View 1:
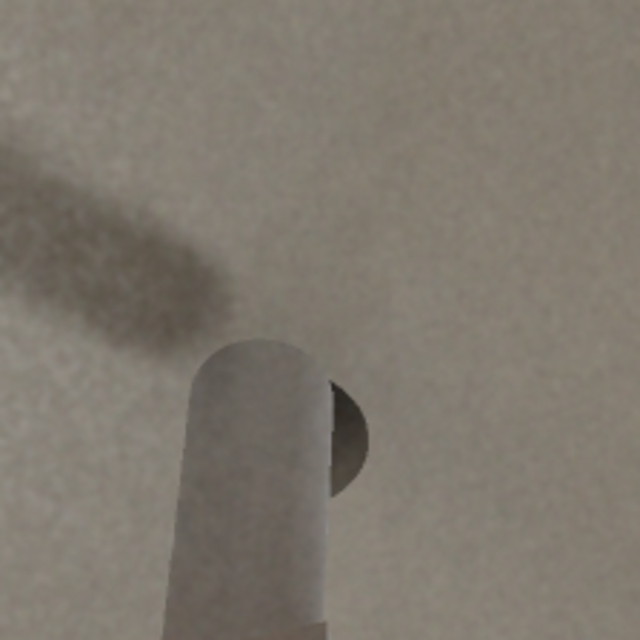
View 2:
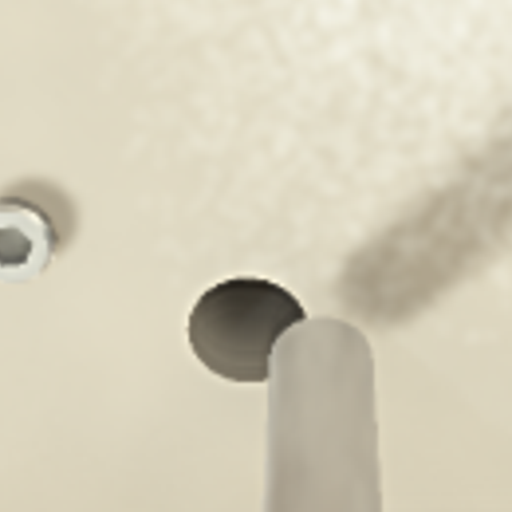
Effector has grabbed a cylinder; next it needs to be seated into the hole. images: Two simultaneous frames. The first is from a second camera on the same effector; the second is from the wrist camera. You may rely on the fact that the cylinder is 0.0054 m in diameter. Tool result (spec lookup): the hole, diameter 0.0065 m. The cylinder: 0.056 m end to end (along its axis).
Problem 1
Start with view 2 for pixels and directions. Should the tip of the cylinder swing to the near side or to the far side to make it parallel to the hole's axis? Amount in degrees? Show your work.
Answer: If it were straight, the cylinder would be seen about 26° from end-on
It's seen about 26° from end-on
Its rear end leans 26 - 26 = 0°
So: 0 degrees

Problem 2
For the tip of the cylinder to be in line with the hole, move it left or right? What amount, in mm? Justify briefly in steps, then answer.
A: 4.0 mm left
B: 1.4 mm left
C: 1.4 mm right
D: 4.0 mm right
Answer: Tip at [321, 361], hole at [248, 330]
Gap along the axis ≈ 3.3 mm
Pushed straight in, it lands at [321, 335]
Its miss has a component of 73.5 px right
Scale that way ≈ 18.56 px/mm
Offset = 73.5 / 18.56 = 4.0 mm
So: A

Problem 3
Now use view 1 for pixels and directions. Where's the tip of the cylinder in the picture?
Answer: [261, 400]

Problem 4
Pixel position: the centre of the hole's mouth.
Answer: [285, 440]

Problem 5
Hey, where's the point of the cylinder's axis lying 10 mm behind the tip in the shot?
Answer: [249, 553]

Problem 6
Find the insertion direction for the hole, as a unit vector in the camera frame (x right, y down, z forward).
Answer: [0.06, -0.57, 0.82]

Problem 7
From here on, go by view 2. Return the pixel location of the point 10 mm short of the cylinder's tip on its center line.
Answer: [321, 450]

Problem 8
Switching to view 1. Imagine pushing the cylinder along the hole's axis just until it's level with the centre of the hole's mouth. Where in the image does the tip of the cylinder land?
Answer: [264, 355]
